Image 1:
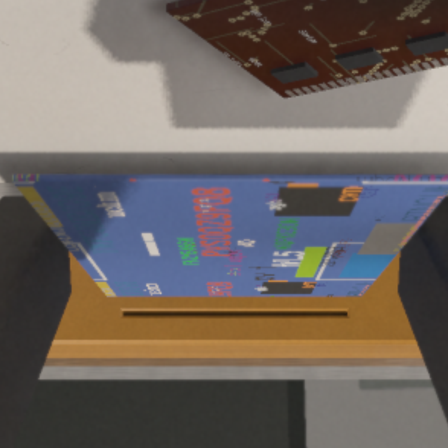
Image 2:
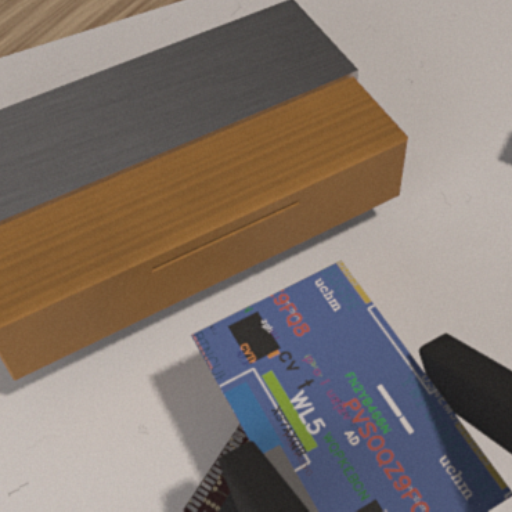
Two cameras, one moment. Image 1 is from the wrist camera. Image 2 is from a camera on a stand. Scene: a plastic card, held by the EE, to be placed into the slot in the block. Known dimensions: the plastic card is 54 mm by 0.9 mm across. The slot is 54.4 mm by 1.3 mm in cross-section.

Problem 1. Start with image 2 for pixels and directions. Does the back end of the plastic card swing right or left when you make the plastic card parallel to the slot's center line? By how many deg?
0°
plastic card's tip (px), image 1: [234, 294]
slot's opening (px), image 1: [234, 313]
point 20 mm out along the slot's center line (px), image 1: [234, 300]
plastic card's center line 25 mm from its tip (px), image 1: [234, 272]
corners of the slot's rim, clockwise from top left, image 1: [126, 310], [342, 310], [343, 316], [126, 316]
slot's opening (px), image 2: [228, 235]
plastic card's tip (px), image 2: [268, 296]
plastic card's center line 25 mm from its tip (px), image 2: [309, 359]
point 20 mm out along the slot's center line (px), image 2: [256, 279]
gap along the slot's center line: 27.5 mm
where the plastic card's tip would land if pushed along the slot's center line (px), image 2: [228, 235]
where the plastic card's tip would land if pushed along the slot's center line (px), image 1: [234, 313]
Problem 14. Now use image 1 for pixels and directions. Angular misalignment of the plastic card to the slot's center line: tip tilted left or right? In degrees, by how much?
0°
